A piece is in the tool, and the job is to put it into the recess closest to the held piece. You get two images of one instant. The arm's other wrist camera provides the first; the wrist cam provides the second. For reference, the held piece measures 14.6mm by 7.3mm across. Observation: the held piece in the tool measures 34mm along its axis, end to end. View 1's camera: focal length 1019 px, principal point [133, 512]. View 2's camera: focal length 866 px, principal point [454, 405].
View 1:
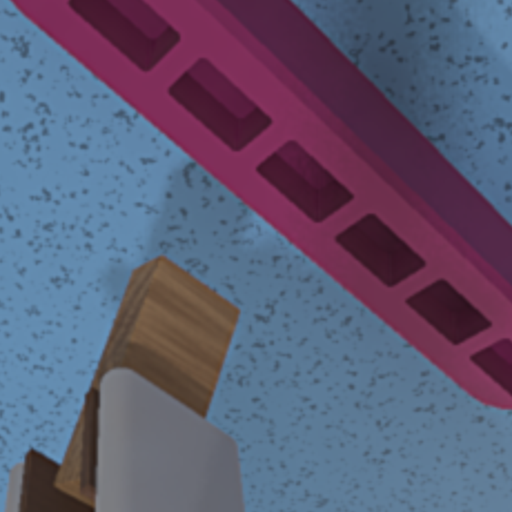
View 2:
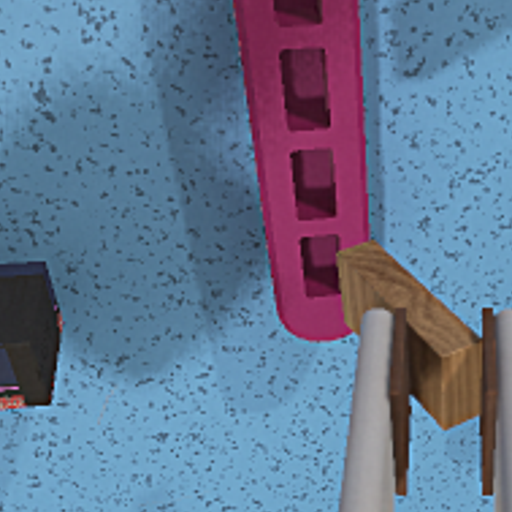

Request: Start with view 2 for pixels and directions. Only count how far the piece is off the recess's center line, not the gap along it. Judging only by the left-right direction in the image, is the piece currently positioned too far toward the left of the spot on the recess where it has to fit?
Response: No
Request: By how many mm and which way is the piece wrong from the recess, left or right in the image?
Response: 3 mm right
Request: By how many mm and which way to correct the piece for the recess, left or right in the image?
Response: 3 mm left
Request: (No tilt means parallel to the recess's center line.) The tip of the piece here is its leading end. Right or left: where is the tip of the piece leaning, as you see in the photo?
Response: left
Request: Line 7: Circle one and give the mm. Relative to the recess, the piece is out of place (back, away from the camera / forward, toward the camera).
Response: Forward, toward the camera, 1 mm
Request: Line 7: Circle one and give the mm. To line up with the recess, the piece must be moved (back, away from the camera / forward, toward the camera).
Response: Back, away from the camera, 1 mm
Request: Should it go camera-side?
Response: No.
